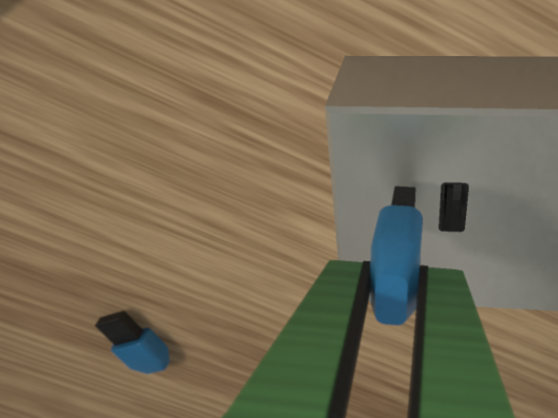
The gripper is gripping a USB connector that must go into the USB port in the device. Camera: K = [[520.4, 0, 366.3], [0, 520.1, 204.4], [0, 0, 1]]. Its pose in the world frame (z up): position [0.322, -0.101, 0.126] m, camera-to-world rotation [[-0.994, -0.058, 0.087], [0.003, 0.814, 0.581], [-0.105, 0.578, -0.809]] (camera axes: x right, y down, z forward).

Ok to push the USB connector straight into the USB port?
No. Tilt the USB connector's tail end 5° away from the camera, pivoting on its leading end. Shift the USB connector 11 mm right and 2 mm away from the camera. Then push it straight in.

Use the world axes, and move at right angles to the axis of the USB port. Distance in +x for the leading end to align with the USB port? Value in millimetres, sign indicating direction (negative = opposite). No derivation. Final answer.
-11

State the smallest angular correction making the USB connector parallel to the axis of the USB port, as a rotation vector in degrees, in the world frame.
[-5, -2, 0]

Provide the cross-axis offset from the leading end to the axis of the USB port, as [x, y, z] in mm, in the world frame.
[-10.7, 1.5, 0.0]

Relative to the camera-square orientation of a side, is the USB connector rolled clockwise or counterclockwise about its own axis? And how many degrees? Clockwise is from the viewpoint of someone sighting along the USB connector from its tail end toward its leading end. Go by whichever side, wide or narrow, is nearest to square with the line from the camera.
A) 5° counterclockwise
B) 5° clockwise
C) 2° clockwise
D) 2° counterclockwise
A

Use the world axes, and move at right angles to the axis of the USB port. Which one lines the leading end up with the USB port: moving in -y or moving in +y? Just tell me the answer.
+y

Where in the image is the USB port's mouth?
(453, 207)

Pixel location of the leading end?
(404, 210)

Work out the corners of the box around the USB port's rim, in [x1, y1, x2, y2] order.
[440, 184, 466, 230]

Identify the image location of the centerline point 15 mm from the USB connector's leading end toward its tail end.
(398, 250)

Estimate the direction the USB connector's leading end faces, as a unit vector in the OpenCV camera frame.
[0.14, -0.50, 0.85]

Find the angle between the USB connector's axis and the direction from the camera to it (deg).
31

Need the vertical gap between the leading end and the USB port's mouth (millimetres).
4

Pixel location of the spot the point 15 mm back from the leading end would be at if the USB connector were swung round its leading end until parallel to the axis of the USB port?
(400, 256)

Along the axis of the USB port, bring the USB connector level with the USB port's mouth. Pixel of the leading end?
(405, 199)

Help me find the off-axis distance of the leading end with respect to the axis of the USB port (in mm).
11
